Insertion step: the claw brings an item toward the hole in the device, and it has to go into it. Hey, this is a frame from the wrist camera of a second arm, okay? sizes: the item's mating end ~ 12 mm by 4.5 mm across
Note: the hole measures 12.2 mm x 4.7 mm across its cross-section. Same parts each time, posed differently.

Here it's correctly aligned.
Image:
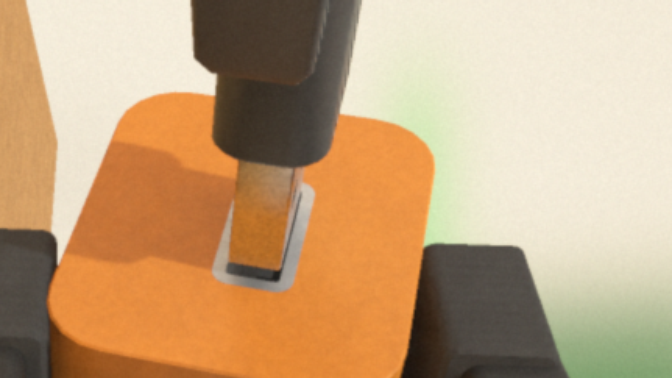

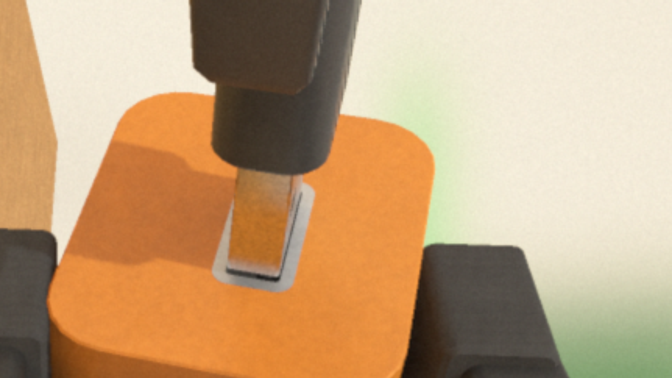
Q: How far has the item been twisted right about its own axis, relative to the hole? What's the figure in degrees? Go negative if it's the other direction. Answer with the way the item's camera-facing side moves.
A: 0
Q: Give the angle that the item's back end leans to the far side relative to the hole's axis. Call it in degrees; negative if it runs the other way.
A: 0
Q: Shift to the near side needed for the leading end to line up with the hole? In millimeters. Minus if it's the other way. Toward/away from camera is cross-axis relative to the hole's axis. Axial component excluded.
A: 0

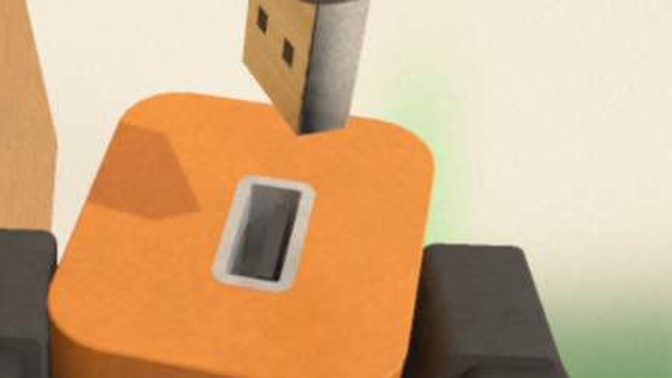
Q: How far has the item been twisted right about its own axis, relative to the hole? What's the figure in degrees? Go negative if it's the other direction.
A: 32
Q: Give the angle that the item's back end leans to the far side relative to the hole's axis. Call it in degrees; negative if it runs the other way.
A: 4
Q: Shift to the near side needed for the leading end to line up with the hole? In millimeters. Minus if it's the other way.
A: 4

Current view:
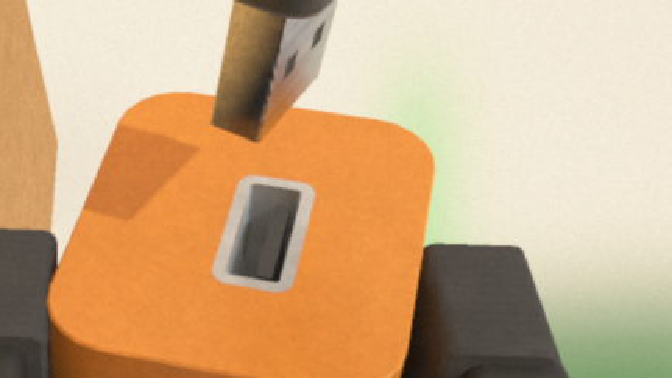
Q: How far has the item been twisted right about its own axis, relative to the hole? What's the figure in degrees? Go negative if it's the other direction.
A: -16
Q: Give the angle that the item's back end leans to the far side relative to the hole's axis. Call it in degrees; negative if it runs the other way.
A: 3
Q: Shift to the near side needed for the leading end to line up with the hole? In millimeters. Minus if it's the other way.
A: 4
